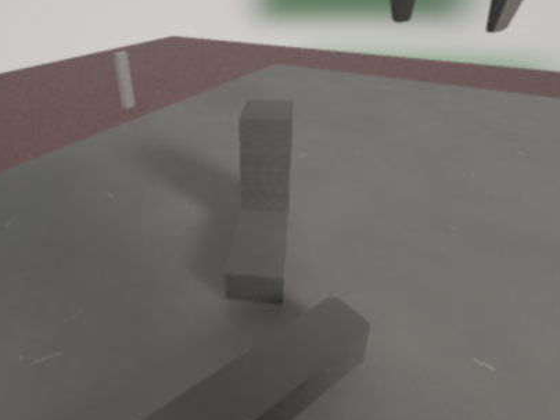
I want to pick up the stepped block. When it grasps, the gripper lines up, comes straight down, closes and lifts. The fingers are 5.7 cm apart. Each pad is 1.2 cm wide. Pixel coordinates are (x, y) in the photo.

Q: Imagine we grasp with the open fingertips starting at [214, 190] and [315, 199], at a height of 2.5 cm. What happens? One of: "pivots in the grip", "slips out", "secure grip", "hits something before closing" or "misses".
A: secure grip
